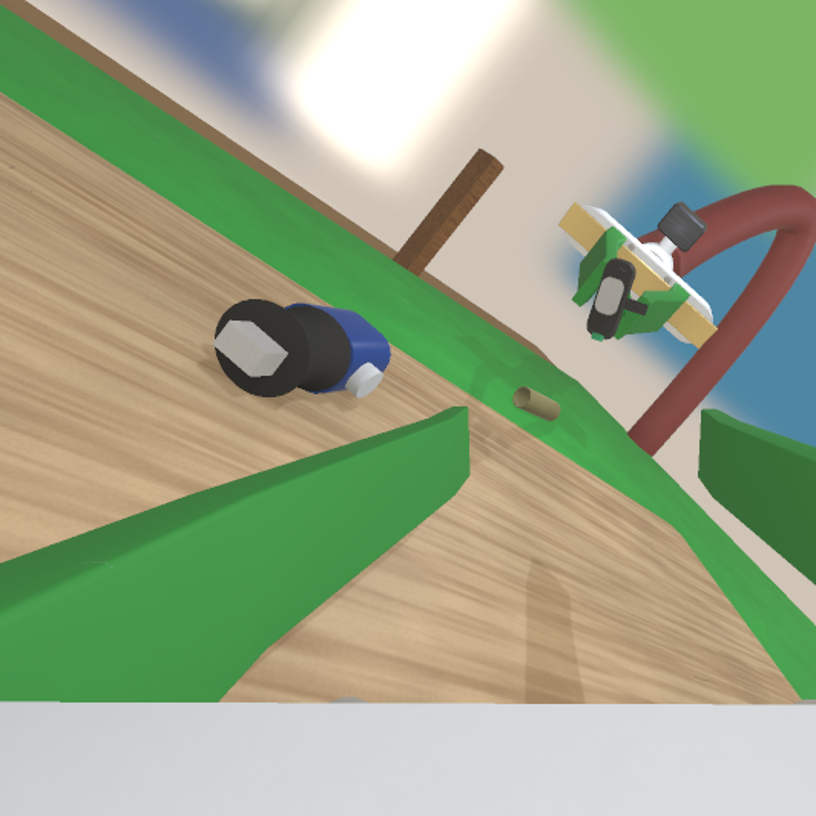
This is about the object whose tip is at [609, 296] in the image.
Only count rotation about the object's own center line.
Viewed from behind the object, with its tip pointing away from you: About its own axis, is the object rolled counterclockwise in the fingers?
No
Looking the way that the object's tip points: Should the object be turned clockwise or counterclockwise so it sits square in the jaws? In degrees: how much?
22.2 degrees counterclockwise
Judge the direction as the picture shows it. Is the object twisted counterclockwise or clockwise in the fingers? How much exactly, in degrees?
22.2 degrees counterclockwise
